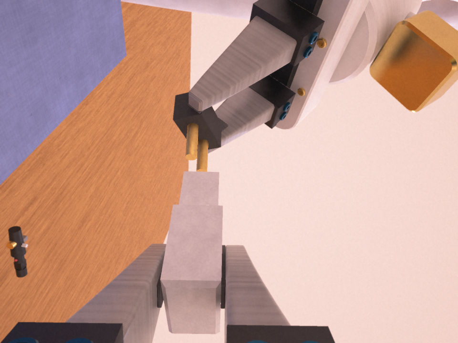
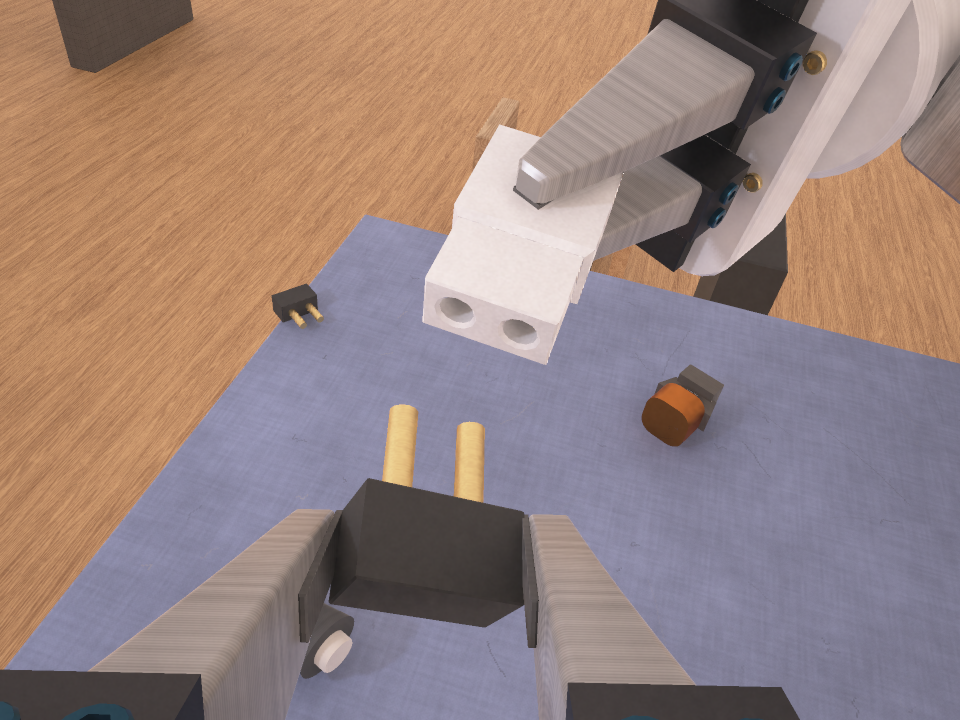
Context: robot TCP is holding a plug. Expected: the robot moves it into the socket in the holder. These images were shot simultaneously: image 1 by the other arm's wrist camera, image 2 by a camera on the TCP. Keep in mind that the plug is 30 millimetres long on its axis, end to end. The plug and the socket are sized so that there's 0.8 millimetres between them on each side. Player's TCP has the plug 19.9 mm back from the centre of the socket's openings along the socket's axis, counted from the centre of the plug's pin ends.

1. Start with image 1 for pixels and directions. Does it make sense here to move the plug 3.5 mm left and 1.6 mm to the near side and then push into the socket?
No. That move goes the wrong way. Tilt the plug's back end 2° right and 18° to the far side, pivoting on its leading end. Twist it 19° counterclockwise, as seen from its back end. Shift the plug 3.5 mm right and 1.6 mm to the near side. Then slide it straight in.
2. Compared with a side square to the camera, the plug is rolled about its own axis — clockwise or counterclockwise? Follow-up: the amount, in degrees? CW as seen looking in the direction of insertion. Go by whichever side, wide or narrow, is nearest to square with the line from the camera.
Clockwise, 24°
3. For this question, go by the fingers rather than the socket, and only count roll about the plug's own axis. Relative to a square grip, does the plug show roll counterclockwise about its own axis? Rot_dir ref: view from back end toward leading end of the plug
No
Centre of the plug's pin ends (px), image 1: [196, 164]
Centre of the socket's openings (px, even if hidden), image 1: [202, 195]
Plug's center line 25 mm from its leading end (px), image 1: [199, 118]
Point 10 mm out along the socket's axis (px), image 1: [203, 178]
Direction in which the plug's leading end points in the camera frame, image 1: [0.00, 0.85, -0.53]
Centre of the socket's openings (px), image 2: [486, 323]
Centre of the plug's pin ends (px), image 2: [437, 420]
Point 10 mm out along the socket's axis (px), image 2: [467, 366]
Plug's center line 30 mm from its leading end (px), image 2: [426, 602]
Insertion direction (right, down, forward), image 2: [0.33, -0.74, 0.58]
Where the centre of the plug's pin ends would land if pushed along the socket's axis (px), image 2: [477, 334]
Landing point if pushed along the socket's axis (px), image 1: [192, 198]
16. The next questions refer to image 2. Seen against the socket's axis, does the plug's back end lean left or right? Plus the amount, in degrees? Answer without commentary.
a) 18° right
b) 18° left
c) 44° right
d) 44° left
a
